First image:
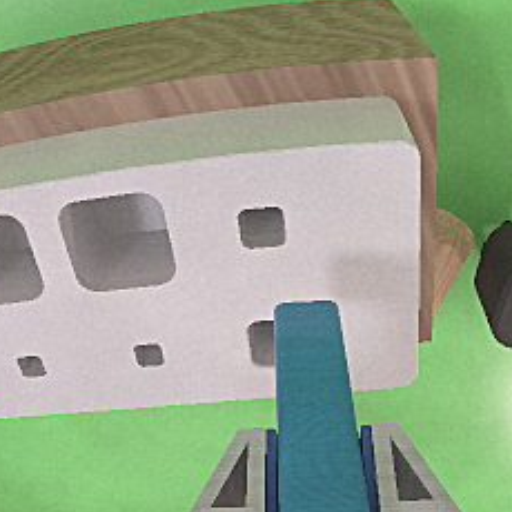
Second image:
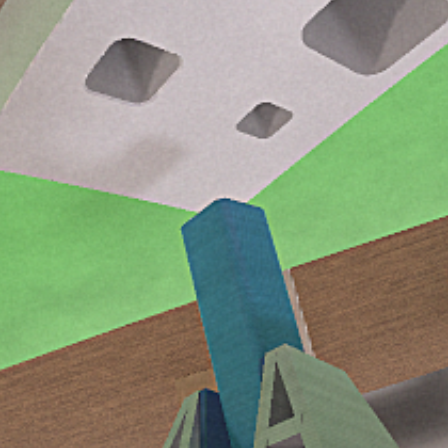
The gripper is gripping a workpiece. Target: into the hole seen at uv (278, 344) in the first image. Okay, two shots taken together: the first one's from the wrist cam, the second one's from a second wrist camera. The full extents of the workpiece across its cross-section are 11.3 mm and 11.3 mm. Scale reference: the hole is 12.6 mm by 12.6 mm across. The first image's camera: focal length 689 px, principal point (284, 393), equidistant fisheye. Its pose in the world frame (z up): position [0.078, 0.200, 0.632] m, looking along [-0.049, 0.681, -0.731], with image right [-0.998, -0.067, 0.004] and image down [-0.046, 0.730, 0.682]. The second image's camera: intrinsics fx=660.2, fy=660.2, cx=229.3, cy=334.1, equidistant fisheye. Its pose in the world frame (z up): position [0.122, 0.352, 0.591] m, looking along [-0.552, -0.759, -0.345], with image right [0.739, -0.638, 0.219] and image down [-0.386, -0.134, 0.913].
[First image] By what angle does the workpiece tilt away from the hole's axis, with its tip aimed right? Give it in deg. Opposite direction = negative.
-1
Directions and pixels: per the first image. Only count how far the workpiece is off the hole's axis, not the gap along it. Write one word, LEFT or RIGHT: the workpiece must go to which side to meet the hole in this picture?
LEFT
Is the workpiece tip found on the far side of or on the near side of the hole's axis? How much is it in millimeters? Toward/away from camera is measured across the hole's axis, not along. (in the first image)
19 mm to the near side
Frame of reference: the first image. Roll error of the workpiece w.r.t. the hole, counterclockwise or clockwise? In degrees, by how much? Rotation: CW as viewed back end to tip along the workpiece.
3° clockwise
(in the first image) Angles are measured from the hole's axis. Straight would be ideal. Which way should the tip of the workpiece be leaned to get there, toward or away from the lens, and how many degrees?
Toward the lens, 2°
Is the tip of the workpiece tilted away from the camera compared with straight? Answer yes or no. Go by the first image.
yes
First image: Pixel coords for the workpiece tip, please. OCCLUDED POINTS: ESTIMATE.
(306, 327)
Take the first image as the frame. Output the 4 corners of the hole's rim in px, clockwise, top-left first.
(245, 323), (304, 318), (309, 363), (253, 368)
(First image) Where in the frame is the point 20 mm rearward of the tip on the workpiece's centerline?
(313, 402)
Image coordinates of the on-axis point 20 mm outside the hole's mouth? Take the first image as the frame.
(278, 408)
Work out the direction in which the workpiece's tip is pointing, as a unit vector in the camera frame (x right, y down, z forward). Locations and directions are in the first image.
[-0.03, -0.66, 0.75]
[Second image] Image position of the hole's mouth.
(132, 74)
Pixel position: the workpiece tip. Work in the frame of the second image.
(222, 218)
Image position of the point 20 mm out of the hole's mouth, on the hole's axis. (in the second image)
(152, 172)
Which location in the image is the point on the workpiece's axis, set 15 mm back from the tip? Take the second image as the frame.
(243, 300)
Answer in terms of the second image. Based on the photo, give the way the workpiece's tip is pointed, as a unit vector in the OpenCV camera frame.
[-0.23, -0.92, 0.31]
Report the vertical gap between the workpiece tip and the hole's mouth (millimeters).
19
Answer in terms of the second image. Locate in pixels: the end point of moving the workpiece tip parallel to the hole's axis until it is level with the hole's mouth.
(199, 129)
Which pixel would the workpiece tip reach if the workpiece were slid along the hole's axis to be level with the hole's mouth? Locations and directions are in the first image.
(303, 267)
